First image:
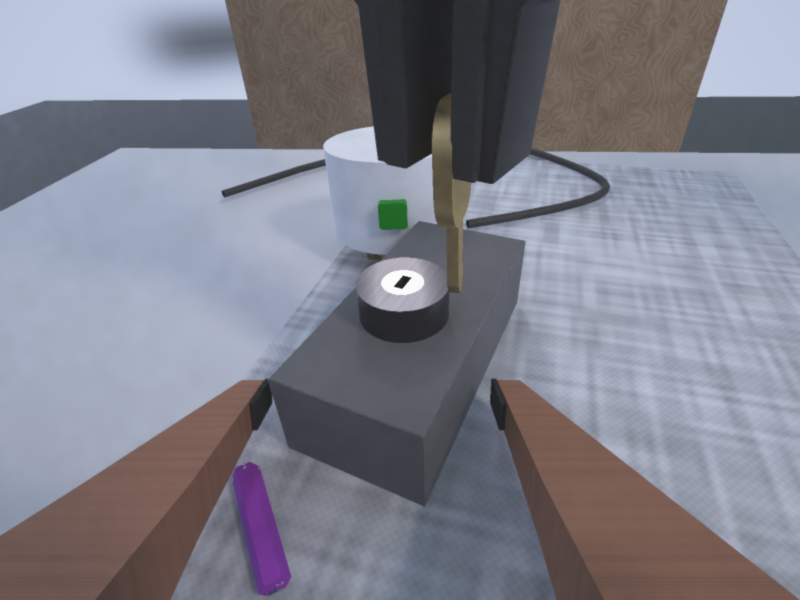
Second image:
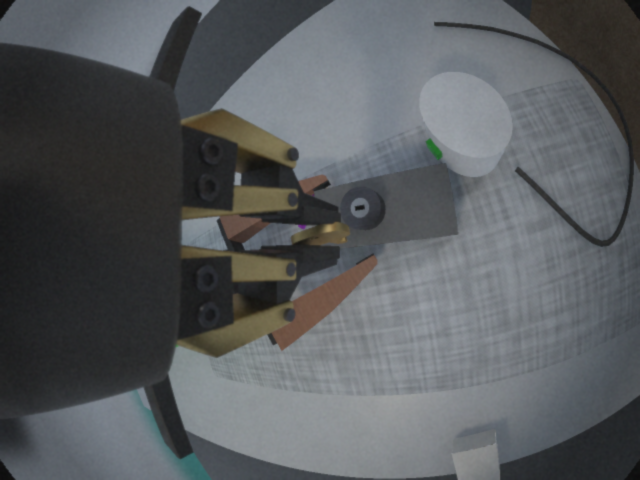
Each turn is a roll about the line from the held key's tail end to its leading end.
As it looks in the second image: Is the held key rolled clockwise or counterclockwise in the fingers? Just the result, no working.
counterclockwise
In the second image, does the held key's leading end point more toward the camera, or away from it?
away
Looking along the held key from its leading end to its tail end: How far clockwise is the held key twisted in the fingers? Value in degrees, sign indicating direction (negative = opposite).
18
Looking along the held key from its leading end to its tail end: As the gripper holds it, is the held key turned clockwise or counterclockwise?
clockwise
